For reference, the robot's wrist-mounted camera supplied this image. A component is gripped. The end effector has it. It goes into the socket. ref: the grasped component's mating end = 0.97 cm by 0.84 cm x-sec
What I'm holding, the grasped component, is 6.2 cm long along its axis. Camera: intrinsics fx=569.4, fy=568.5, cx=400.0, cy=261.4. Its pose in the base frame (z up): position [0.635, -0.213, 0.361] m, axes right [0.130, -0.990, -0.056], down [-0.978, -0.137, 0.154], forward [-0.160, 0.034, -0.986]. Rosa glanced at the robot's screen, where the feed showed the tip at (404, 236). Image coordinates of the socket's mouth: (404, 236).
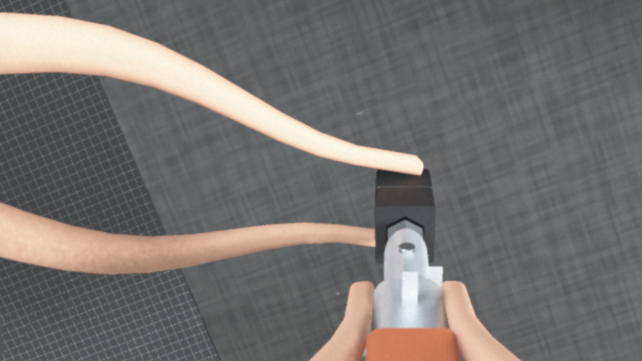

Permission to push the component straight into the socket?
Yes. It's lined up and straight, so push it straight in.
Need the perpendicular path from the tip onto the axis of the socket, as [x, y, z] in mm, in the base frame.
[0.0, 0.0, 0.0]
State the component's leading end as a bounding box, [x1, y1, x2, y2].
[388, 220, 421, 251]
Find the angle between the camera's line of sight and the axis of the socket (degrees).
29°
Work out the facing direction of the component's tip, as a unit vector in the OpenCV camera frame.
[-0.02, -0.53, 0.85]
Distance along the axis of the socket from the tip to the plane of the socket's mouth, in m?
0.000 m
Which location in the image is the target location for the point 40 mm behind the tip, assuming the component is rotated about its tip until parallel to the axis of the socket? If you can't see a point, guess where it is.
(409, 340)
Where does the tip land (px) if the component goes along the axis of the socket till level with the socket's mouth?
(404, 236)
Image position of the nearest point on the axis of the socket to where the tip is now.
(404, 236)
